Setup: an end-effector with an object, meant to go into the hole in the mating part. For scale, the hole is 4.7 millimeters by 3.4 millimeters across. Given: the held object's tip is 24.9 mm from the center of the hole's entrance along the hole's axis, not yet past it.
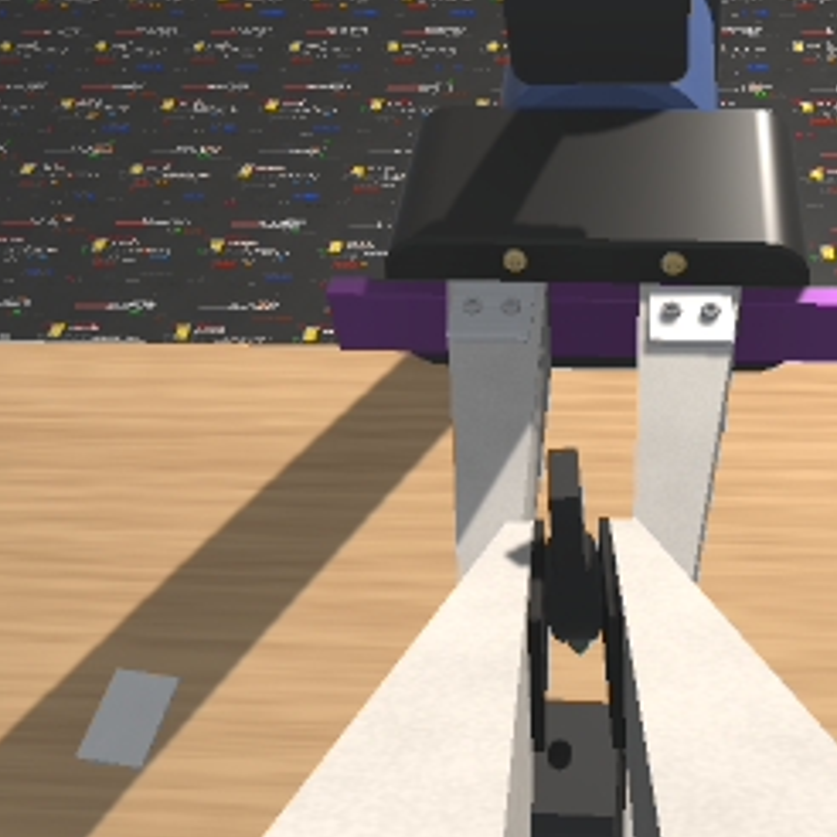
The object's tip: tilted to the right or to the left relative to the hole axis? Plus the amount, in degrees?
2 degrees right
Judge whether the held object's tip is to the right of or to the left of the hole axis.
right
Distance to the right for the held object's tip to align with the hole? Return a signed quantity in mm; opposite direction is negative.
-3.5
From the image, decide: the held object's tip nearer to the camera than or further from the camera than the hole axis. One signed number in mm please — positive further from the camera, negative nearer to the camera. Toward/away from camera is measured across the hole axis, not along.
1.4
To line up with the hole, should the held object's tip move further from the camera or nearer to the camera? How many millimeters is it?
1.4 mm nearer
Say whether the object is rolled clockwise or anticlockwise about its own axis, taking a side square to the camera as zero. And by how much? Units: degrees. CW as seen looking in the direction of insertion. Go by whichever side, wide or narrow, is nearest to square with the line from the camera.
Hard to tell from this view: probably between 18 degrees clockwise and 13 degrees anticlockwise. A closer look or another angle would help.
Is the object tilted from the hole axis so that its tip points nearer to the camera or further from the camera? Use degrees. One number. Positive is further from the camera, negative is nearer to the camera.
-3
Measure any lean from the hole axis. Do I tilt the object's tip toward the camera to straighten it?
No.
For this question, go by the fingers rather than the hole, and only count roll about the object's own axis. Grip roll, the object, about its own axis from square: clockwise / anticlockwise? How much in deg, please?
Can't tell exactly from this view: probably between 22 degrees clockwise and 10 degrees anticlockwise. I'd look again from closer, or from another side.
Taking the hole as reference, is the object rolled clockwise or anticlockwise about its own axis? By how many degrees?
Unclear from this view: somewhere between 2 degrees clockwise and 29 degrees anticlockwise. I'd look again from closer, or from another side.
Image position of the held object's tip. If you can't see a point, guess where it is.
[579, 647]
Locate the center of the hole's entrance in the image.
[559, 754]
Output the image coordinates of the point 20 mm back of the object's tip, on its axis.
[569, 546]
